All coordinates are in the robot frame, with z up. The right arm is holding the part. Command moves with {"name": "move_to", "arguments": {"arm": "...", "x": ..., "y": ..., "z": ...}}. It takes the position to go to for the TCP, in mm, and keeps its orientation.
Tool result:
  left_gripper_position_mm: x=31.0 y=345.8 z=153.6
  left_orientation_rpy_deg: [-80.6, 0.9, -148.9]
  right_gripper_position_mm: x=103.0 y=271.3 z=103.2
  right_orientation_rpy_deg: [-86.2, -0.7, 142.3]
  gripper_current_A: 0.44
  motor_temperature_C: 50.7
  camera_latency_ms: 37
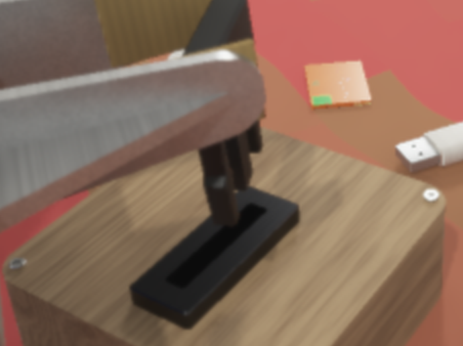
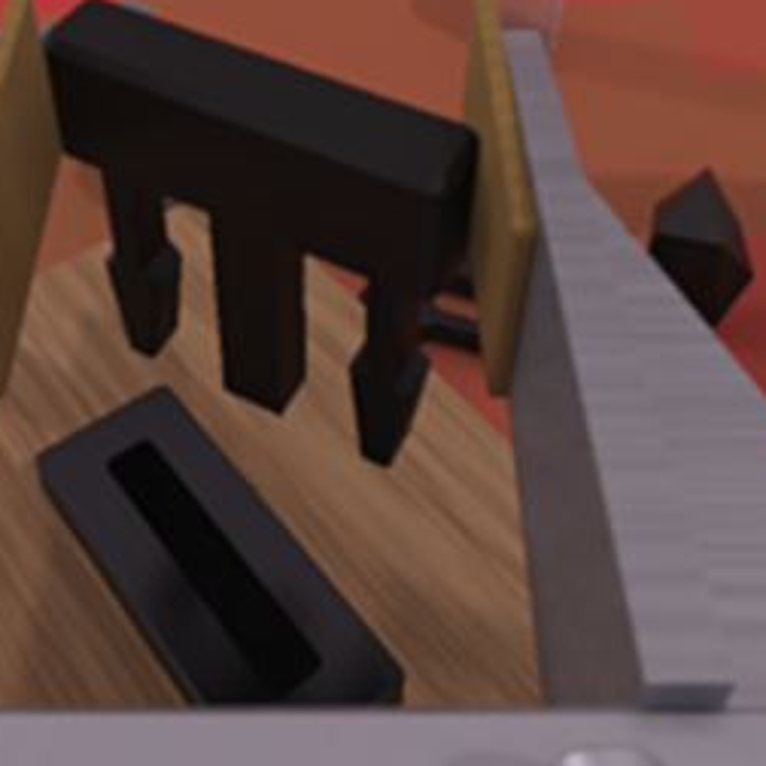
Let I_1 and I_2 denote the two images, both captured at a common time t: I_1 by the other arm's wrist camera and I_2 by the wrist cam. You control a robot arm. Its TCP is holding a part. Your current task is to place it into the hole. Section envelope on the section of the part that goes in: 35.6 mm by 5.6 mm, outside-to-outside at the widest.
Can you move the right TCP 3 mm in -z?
{"name": "move_to", "arguments": {"arm": "right", "x": 103.0, "y": 271.3, "z": 100.2}}
